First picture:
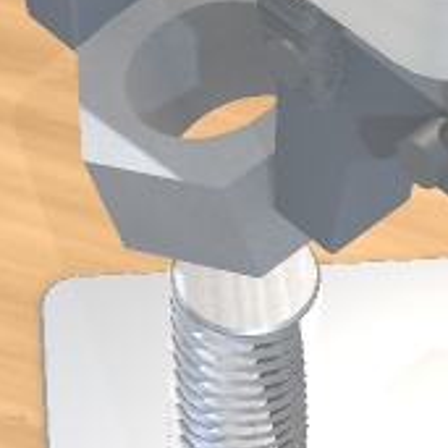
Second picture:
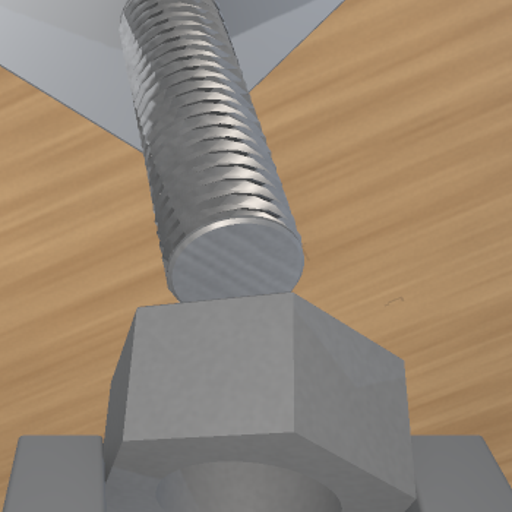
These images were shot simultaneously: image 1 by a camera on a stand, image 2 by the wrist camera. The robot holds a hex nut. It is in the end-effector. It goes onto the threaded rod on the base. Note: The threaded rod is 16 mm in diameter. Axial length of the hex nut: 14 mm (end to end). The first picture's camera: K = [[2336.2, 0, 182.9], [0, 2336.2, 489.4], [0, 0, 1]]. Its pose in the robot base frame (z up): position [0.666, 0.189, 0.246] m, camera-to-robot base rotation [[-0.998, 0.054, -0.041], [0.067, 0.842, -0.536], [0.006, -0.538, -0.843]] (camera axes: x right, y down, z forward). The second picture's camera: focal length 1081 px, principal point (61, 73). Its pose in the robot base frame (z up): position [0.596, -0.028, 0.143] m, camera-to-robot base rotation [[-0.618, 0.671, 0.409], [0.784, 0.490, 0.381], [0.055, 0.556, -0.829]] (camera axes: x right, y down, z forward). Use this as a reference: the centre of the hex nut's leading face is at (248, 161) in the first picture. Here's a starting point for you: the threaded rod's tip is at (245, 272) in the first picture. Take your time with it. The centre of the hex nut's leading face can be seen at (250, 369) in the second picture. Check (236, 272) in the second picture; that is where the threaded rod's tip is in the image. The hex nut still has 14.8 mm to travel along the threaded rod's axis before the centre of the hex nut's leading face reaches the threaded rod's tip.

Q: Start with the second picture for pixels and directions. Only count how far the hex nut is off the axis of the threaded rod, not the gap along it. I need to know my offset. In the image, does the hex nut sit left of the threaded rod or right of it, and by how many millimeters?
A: Left of it, 1 mm

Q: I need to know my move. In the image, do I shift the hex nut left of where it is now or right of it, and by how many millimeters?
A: Right of it, 1 mm

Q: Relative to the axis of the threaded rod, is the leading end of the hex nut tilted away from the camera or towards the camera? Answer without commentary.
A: Towards

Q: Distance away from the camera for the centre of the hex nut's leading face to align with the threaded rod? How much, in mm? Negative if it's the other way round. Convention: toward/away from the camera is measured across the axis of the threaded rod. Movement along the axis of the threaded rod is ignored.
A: 2

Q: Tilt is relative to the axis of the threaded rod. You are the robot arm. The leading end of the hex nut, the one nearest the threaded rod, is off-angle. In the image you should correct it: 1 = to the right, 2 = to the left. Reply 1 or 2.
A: 2

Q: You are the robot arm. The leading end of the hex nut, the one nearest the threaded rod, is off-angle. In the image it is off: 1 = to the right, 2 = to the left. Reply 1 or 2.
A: 1
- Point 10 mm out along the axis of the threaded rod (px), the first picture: (248, 209)
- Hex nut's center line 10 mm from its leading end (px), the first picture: (221, 93)
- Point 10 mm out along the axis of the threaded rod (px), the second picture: (254, 340)
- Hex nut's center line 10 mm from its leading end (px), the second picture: (248, 465)
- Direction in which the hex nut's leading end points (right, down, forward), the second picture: [0.14, -0.71, 0.69]
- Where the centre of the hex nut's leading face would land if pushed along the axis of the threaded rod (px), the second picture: (223, 264)
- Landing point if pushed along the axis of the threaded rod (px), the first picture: (244, 256)
